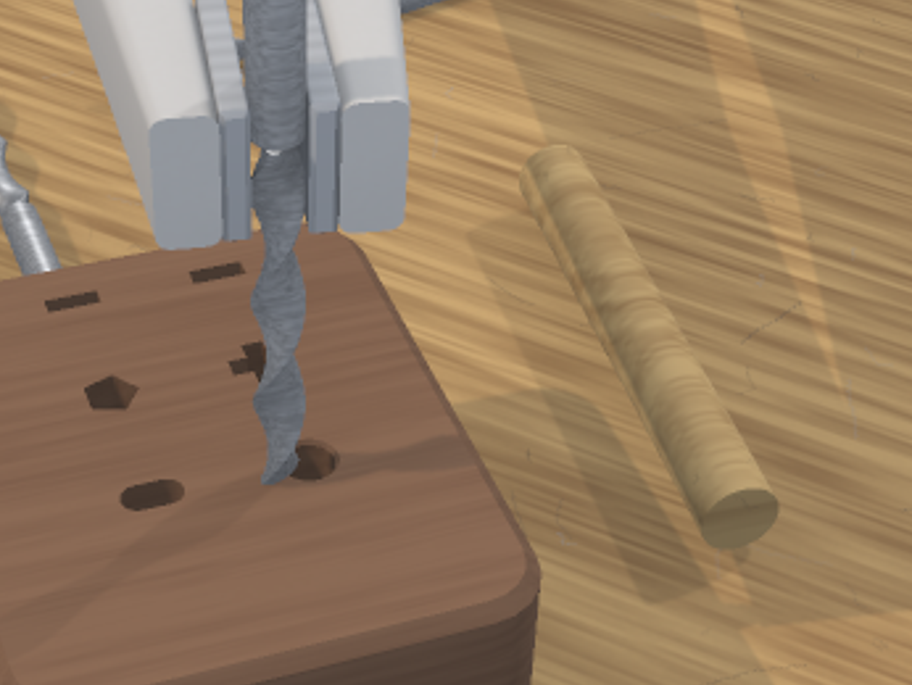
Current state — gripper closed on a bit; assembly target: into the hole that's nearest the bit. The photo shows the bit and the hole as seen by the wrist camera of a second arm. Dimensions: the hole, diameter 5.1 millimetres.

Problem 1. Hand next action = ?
Tilt the bit's tail end 4.2° to the far side, pivoting on its leading end. Move the bit 2.8 mm right and 1.7 mm to the far side. Then push it straight in.
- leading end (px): (279, 470)
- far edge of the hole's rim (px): (308, 441)
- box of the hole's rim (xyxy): [282, 441, 335, 477]
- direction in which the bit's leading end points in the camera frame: [-0.04, 0.62, 0.79]

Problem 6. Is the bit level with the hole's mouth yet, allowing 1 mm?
yes
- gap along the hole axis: 0.3 mm
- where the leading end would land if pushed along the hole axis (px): (279, 472)
